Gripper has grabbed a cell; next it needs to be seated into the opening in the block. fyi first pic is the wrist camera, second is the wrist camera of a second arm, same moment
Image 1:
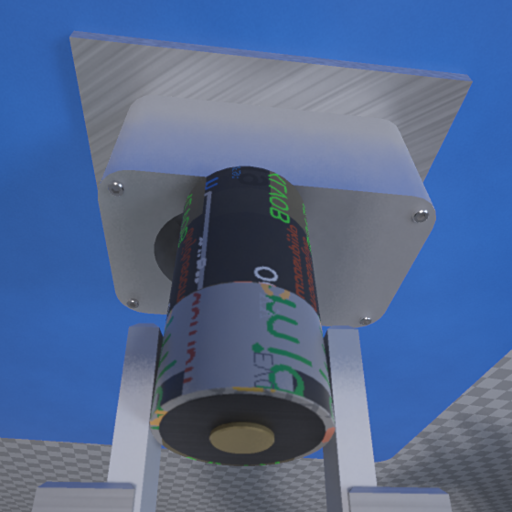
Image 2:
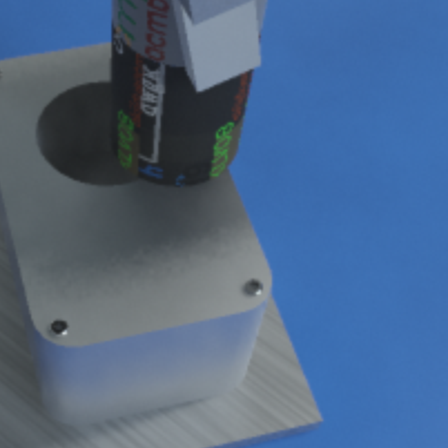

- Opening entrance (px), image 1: (213, 256)
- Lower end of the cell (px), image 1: (244, 219)
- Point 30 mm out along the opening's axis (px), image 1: (207, 337)
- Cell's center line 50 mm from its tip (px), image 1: (242, 381)
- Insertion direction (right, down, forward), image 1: [0.02, -0.77, 0.64]
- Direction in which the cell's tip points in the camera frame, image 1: [0.02, -0.77, 0.64]
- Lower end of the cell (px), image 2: (174, 137)
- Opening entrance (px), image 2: (105, 131)
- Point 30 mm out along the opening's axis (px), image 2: (106, 40)
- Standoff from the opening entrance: 1.8 mm
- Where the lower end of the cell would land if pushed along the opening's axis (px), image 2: (173, 142)
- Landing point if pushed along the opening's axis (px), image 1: (244, 215)

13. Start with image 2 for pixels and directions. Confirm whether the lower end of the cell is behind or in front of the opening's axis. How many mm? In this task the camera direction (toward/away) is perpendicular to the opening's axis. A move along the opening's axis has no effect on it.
In front, 2.3 mm
